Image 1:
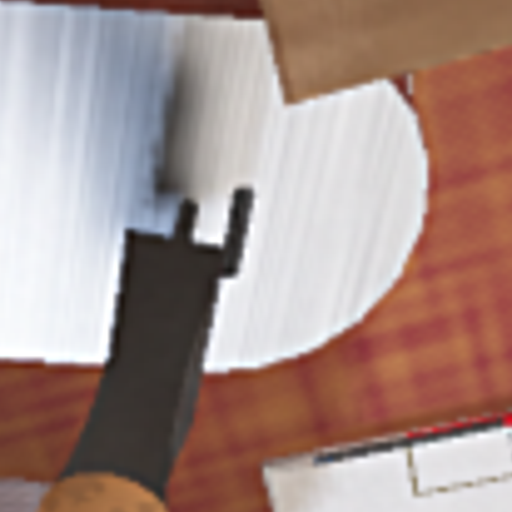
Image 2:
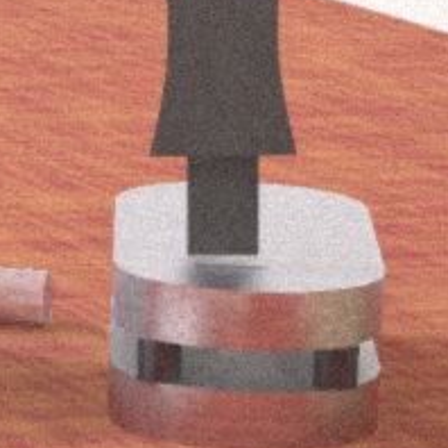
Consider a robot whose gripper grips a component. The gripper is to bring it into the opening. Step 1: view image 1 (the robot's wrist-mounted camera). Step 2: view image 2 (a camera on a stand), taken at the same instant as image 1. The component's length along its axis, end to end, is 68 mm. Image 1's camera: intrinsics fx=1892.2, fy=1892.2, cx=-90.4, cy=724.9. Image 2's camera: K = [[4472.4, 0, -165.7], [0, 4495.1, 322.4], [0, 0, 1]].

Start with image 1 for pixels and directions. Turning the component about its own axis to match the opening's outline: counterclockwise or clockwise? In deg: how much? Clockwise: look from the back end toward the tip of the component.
0 degrees
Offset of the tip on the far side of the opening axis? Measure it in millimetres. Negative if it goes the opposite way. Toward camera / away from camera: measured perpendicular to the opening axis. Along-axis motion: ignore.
0
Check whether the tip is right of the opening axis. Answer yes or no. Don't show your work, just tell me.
no
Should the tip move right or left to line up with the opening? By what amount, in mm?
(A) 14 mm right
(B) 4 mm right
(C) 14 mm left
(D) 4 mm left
B
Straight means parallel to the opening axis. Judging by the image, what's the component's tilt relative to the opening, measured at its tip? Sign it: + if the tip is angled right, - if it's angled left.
10°
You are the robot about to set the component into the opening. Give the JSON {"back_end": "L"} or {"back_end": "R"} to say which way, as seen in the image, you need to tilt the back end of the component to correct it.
{"back_end": "R"}
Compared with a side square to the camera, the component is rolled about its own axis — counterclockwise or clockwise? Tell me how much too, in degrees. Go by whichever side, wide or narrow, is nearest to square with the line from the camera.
counterclockwise, 3 degrees
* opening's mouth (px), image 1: (236, 233)
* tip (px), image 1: (182, 242)
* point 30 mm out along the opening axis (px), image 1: (257, 486)
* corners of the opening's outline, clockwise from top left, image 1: (234, 185), (257, 186), (238, 279), (216, 277)
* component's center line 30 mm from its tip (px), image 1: (117, 500)
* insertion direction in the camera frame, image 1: [0.07, -0.74, 0.67]
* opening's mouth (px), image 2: (231, 266)
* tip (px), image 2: (222, 256)
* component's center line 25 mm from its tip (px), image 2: (222, 33)
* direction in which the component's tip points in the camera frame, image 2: [0.00, 1.00, 0.03]
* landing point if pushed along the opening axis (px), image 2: (222, 259)
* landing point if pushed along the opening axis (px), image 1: (182, 239)
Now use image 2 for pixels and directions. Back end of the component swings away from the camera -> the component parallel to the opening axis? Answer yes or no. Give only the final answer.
no
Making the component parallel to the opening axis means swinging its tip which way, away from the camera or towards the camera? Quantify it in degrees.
away, 10 degrees
